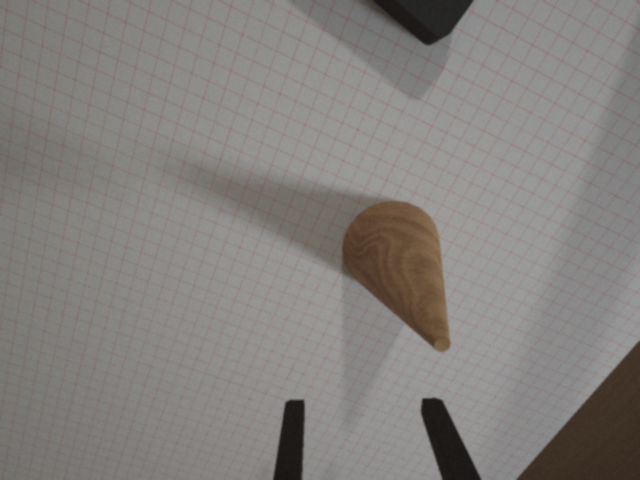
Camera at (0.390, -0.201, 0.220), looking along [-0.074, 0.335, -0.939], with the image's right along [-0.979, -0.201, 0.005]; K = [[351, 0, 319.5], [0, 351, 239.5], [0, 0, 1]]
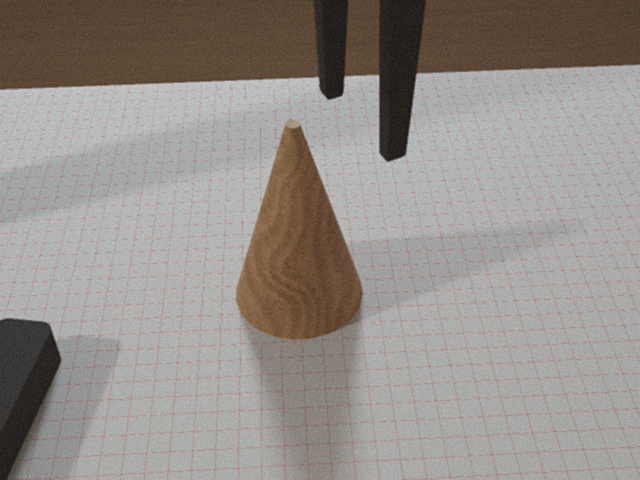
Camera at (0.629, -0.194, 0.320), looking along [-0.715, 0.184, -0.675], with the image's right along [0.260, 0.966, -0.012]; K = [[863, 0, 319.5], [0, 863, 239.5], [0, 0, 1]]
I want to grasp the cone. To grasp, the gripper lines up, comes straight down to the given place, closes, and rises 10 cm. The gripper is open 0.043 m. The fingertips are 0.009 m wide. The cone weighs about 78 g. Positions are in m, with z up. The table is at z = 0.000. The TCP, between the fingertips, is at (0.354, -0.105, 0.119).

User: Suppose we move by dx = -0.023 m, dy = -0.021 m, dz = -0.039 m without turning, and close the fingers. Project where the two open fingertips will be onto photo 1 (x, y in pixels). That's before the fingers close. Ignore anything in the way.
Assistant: (364, 312) and (458, 311)

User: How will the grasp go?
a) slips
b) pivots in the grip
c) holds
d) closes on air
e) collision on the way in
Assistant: c

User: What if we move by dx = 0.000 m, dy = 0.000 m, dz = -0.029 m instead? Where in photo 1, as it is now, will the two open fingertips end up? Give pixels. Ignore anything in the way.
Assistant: (307, 356) and (403, 354)

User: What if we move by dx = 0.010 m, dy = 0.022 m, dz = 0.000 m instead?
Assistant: (268, 445) and (378, 443)

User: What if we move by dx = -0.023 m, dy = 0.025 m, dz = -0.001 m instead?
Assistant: (350, 461) and (457, 459)

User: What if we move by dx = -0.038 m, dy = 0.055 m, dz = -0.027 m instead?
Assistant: (361, 458) and (446, 457)
